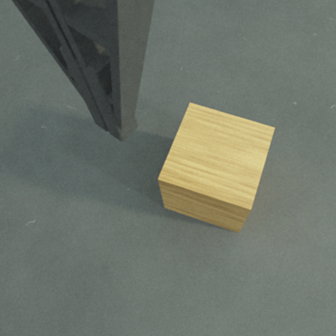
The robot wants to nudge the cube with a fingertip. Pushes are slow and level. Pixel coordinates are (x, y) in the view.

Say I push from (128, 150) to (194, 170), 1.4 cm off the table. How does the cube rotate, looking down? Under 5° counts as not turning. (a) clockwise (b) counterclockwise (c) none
c
